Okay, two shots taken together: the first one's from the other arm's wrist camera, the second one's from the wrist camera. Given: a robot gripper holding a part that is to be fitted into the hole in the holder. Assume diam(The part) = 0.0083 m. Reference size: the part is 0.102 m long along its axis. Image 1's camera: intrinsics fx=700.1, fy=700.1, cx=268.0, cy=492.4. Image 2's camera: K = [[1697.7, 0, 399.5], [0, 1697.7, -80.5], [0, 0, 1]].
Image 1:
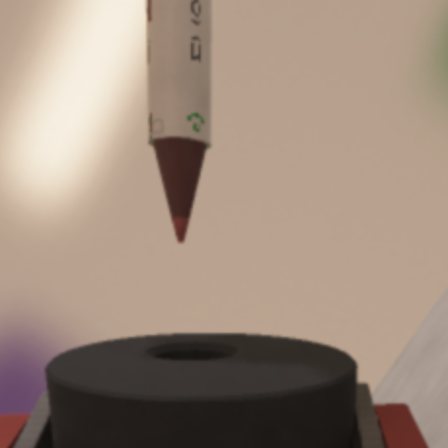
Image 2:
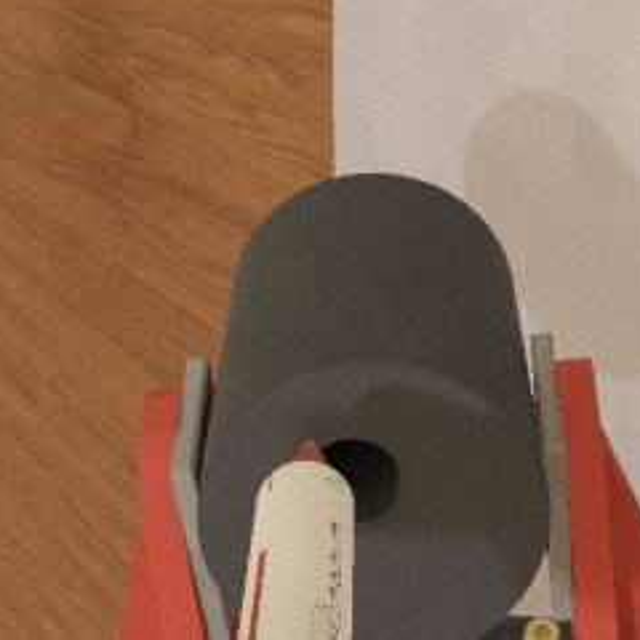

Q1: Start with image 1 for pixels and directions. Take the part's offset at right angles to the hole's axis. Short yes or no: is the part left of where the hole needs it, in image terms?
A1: Yes

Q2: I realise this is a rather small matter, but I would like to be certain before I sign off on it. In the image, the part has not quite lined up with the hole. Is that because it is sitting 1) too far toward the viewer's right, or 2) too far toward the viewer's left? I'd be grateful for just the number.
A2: 2

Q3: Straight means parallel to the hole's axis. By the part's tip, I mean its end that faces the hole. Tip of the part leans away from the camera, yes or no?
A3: No

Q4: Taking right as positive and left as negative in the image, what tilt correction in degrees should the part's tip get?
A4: 2°

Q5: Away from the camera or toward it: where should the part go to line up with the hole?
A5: Toward it

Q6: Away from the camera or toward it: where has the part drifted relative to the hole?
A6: Away from it

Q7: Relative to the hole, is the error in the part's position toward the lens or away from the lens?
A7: Away from the lens
